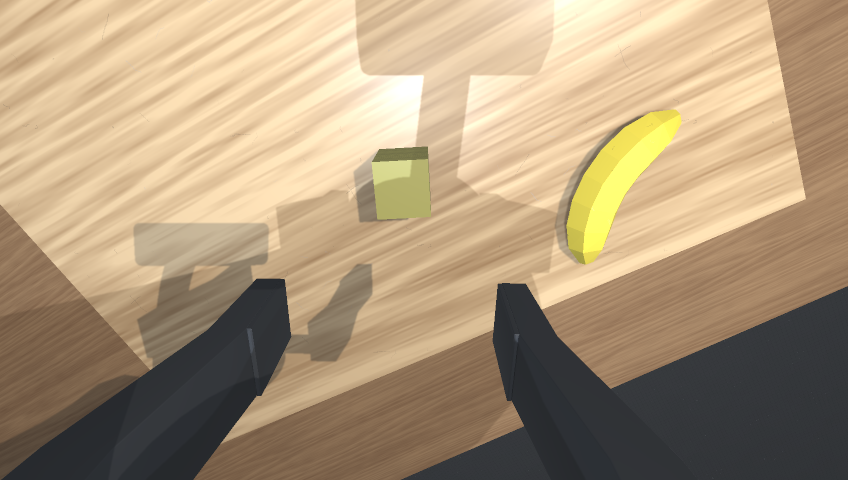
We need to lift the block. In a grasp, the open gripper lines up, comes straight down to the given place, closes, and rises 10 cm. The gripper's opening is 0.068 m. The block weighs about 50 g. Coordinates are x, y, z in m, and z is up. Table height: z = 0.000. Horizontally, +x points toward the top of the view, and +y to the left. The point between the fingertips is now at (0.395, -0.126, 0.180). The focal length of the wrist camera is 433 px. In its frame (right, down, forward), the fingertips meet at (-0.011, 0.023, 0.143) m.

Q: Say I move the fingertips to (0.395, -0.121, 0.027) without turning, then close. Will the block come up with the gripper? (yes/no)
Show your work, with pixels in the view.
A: Open fingertips: (349, 187) and (452, 189)
Their height above the table: 0.027 m
Way in: clear.
The fingers overlap it by 0.018 m from their tips.
Width at the pads: 0.034 m
Once gripped, the pads press on it head-on.
Weight: about 50 g
Center of mass: (403, 181), 0.004 m horizontally from the middle of where it's gripped
The pads can hold that.
Answer: yes
